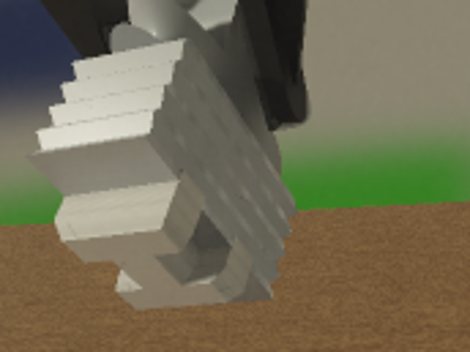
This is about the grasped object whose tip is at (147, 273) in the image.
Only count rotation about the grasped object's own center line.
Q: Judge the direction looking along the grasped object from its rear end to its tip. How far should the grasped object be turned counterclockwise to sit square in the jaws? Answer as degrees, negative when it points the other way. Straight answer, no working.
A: 7
